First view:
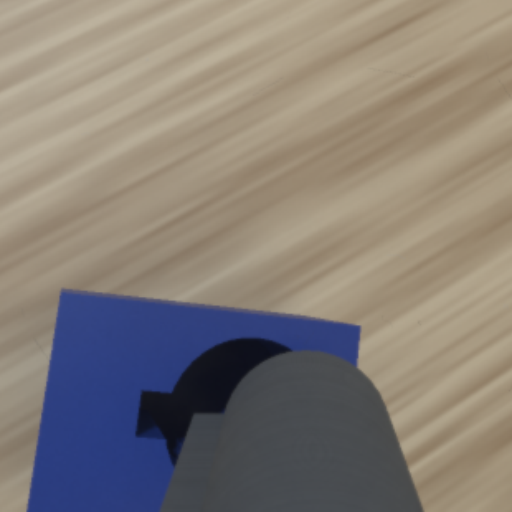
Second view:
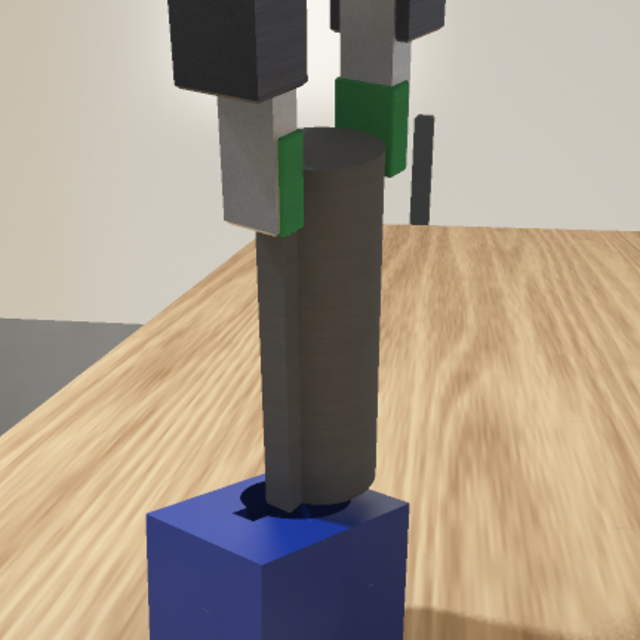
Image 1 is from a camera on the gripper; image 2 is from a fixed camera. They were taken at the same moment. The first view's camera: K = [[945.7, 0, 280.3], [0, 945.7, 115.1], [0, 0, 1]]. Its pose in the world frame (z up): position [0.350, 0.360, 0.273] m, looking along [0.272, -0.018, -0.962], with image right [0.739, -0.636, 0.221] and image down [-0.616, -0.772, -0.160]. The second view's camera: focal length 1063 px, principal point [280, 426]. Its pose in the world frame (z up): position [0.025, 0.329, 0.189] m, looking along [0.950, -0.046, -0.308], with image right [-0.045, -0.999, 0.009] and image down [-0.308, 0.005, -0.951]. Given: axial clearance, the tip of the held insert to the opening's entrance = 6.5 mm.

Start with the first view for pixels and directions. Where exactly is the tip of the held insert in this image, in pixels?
[306, 435]
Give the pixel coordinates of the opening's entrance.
[248, 423]
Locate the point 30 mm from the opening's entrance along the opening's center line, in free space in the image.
[277, 446]
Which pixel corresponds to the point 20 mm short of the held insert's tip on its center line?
[307, 466]
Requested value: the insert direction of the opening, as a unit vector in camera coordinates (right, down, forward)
[-0.22, 0.16, 0.96]
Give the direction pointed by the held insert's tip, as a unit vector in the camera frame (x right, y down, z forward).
[0.01, 0.03, 1.00]
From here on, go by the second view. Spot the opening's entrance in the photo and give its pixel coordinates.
[295, 497]
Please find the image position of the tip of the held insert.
[321, 471]
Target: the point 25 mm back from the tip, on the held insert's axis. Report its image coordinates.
[320, 410]
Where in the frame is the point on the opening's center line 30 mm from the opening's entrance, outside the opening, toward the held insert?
[296, 413]
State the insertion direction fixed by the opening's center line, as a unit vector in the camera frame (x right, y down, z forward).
[-0.01, 0.95, 0.31]
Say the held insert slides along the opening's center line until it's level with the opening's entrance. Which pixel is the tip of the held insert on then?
[320, 489]
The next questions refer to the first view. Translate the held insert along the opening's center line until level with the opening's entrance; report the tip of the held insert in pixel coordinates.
[299, 430]
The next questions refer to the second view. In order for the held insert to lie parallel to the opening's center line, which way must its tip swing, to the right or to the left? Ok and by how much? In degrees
2° left
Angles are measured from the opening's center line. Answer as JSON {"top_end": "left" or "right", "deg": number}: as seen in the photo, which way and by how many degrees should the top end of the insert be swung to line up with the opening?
{"top_end": "right", "deg": 2}
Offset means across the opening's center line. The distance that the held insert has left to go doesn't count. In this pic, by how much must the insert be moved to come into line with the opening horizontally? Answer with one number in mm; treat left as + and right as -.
+8.6 mm
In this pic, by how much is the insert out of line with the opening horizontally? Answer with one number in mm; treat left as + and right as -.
-8.6 mm
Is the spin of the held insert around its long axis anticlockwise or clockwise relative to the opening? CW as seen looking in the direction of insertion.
Anticlockwise
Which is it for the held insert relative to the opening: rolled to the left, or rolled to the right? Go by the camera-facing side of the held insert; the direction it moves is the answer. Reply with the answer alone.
Right
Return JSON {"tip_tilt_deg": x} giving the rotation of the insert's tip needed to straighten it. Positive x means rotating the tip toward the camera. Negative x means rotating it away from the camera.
{"tip_tilt_deg": 15}
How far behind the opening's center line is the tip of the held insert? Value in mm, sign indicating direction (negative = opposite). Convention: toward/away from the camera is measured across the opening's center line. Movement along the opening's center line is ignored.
8.2
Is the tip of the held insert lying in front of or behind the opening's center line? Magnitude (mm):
8.2 mm behind
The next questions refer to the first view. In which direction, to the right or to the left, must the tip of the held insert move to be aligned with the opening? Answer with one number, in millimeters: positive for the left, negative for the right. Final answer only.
11.7
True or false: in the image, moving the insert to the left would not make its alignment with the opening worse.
True
